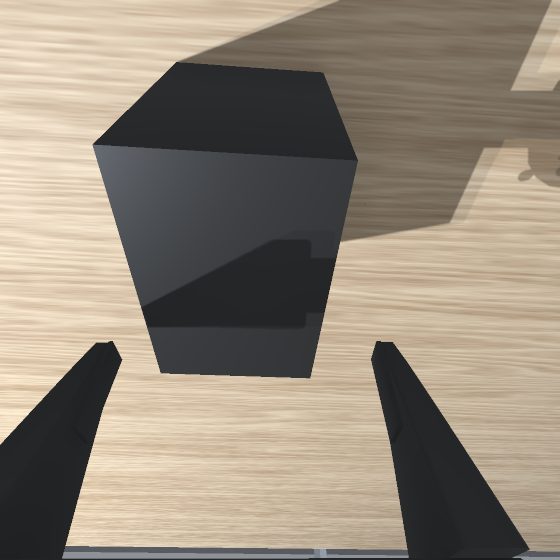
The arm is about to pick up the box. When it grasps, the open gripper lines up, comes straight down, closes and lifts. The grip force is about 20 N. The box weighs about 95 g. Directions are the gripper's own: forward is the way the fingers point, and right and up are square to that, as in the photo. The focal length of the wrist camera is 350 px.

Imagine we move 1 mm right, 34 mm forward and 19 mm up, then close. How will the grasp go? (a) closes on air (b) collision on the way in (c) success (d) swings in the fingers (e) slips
c

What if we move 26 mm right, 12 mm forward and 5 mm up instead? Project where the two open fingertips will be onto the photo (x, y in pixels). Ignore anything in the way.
[209, 308] and [452, 308]
